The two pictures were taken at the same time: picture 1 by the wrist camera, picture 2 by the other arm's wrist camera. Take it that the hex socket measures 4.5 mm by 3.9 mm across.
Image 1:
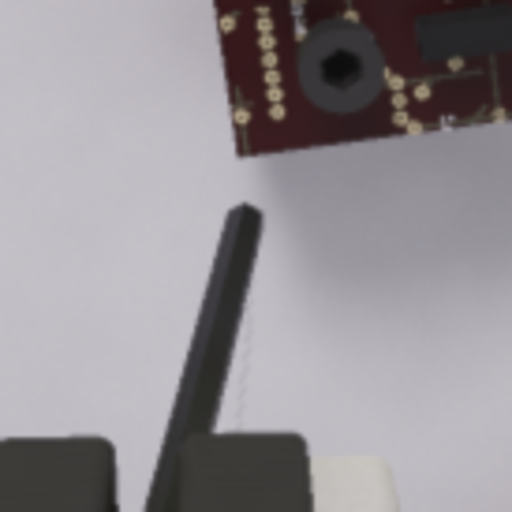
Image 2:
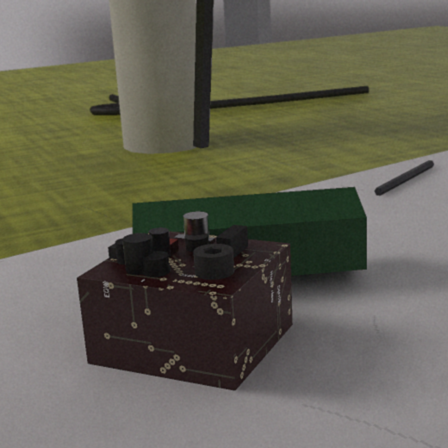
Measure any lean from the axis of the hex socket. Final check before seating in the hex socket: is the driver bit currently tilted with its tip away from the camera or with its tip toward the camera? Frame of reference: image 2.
It is tilted with its tip 15° away from the camera.
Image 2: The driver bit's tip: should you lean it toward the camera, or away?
toward
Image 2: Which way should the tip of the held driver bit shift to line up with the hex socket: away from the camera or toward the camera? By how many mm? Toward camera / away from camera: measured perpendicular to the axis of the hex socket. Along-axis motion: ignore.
away, 11.9 mm
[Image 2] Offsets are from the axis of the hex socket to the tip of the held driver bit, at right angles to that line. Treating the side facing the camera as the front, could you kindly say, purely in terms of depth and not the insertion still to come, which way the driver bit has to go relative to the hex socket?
Toward the back
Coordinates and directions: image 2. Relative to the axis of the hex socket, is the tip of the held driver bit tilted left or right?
left
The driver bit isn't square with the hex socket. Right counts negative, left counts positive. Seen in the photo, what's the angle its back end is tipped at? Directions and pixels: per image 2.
-5°
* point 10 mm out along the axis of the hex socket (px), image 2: [210, 208]
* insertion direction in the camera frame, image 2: [0.05, 0.94, 0.34]
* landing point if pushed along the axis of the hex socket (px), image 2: [209, 269]
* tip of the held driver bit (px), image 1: [246, 218]
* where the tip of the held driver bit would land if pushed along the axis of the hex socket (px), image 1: [242, 127]
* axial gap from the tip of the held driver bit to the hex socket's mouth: 27.0 mm
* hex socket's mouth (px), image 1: [342, 71]
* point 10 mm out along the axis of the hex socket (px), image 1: [349, 98]
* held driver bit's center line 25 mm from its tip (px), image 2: [204, 23]
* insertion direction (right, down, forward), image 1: [0.01, -0.24, 0.97]
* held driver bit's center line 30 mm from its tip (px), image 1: [187, 442]
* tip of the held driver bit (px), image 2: [201, 145]
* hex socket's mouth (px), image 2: [213, 250]
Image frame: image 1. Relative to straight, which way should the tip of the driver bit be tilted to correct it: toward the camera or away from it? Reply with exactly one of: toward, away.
away
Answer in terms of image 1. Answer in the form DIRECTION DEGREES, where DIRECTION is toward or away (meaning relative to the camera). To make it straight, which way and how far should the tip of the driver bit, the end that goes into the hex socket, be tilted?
away 11
